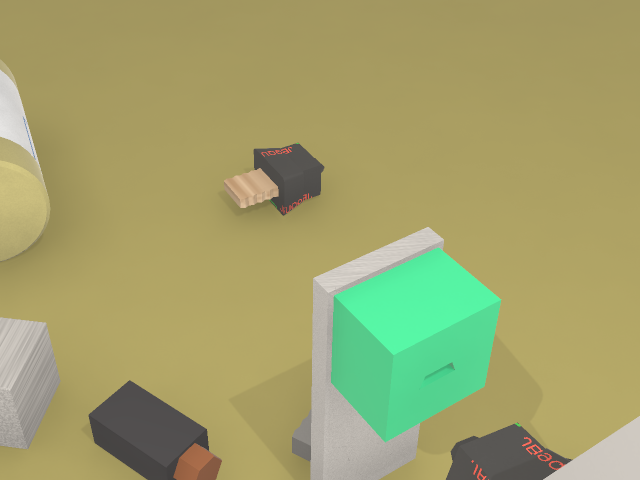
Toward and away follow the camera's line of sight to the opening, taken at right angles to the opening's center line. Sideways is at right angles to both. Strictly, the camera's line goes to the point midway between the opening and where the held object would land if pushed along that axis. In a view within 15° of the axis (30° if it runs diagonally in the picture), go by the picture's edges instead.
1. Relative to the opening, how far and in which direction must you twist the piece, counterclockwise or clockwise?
Twist it 14° counterclockwise.
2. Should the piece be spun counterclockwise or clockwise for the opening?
Counterclockwise
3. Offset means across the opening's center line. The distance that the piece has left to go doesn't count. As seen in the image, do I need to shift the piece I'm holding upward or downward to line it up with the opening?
upward
